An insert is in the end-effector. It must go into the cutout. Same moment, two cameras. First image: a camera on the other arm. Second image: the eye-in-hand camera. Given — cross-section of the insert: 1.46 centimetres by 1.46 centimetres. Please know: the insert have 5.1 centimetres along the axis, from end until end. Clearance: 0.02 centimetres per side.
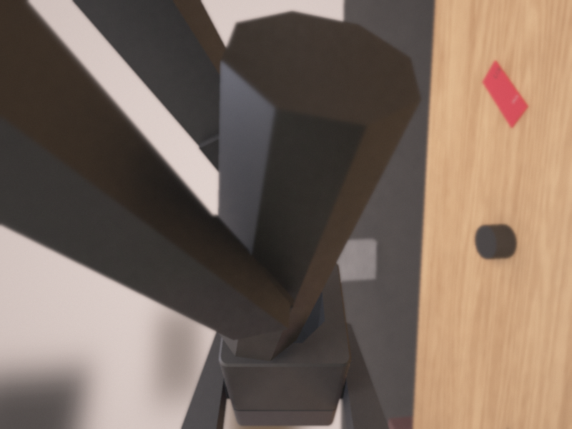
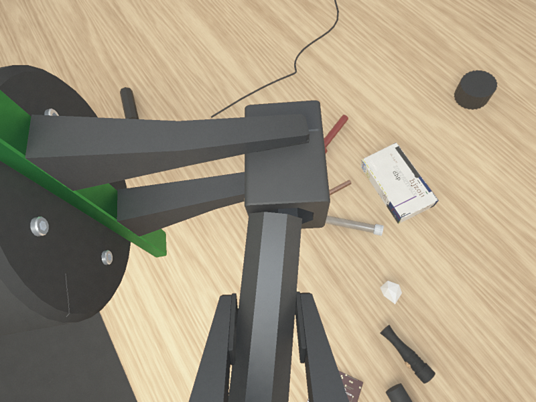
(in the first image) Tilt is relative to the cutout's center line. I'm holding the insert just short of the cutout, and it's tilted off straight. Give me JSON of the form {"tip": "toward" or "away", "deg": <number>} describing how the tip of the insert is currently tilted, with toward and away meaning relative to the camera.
{"tip": "away", "deg": 8}
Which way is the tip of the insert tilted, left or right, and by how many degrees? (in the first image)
Left, 8 degrees
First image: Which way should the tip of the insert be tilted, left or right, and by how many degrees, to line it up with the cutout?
Right, 8 degrees
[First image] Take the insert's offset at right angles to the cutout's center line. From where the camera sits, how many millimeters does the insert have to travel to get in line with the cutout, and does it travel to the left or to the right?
5.1 mm, to the right
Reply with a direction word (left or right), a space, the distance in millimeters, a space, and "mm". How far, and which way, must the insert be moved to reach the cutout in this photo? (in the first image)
right 5.1 mm
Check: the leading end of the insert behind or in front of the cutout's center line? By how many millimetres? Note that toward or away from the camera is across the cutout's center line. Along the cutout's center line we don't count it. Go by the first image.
3.2 mm in front
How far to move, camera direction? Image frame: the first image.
3.2 mm away from the camera.
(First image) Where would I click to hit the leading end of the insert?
(258, 318)
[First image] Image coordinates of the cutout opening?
(284, 306)
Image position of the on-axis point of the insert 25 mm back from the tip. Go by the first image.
(277, 243)
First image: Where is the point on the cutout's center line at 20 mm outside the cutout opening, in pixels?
(284, 236)
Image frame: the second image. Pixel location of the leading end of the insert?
(275, 218)
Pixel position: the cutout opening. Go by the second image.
(287, 217)
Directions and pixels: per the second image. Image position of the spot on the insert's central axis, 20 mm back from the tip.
(268, 291)
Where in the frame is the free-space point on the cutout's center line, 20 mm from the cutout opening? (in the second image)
(291, 286)
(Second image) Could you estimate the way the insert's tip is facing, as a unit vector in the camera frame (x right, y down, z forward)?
[0.10, -0.97, 0.23]
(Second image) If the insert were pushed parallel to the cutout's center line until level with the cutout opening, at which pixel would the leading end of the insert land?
(275, 212)
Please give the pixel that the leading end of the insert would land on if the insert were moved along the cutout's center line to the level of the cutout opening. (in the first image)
(258, 323)
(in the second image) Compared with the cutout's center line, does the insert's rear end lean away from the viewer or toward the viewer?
Away
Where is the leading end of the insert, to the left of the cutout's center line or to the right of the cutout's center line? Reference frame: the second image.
Left
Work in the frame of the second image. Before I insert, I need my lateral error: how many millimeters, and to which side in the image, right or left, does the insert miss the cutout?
3.7 mm, left
